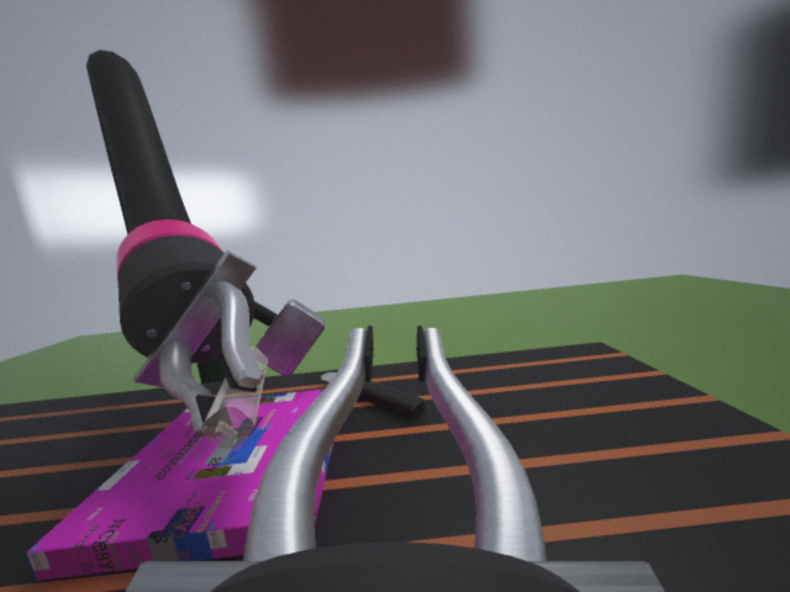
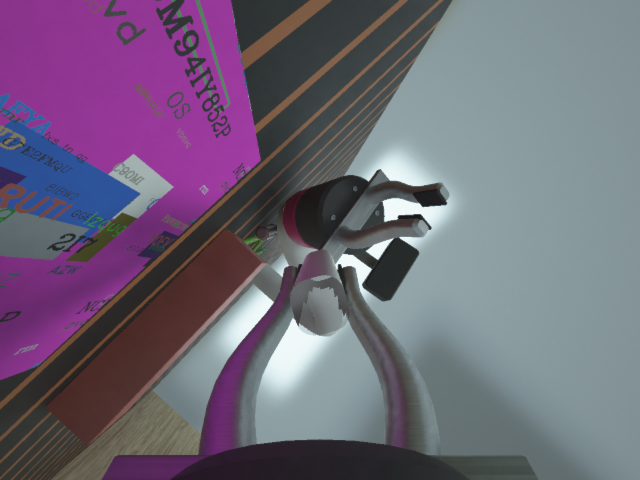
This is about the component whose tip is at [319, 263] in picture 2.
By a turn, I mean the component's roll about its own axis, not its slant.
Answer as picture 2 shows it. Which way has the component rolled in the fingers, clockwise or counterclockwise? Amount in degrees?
Counterclockwise, 16 degrees
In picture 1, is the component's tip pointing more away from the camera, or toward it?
Toward
